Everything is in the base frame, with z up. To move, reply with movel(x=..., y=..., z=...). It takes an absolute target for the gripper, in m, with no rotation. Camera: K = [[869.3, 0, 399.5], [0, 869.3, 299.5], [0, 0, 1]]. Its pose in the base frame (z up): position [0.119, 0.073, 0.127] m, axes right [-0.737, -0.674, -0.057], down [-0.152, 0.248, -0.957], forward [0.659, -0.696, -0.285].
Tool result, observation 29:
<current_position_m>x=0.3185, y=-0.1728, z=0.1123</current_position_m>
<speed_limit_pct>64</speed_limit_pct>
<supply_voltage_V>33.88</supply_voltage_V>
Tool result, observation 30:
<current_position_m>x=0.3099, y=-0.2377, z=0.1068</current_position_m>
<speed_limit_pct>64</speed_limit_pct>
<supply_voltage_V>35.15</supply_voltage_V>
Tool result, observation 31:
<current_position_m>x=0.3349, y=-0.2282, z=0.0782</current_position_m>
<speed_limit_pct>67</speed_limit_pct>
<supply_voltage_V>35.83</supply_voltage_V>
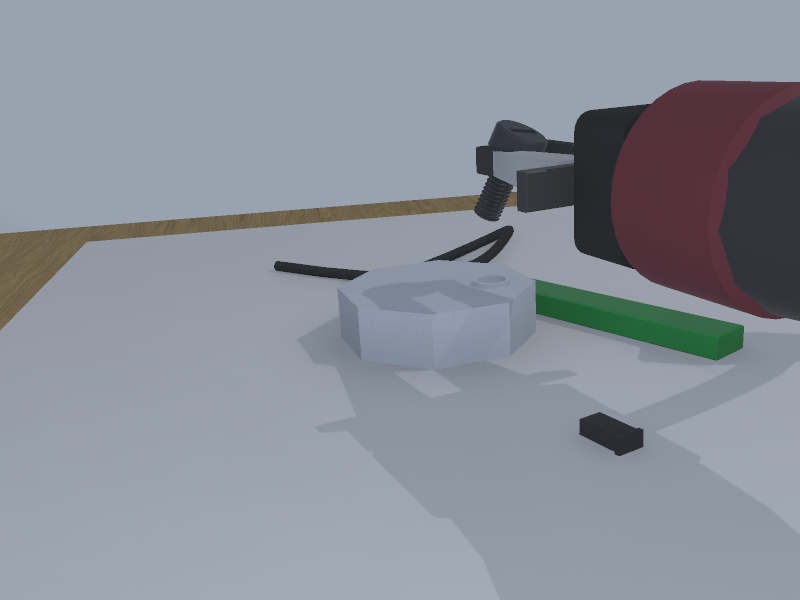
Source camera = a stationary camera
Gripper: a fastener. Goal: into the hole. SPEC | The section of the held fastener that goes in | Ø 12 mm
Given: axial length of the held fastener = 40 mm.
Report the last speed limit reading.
67%

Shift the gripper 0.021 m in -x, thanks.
movel(x=0.3139, y=-0.2282, z=0.0782)

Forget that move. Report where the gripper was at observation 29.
x=0.3185, y=-0.1728, z=0.1123
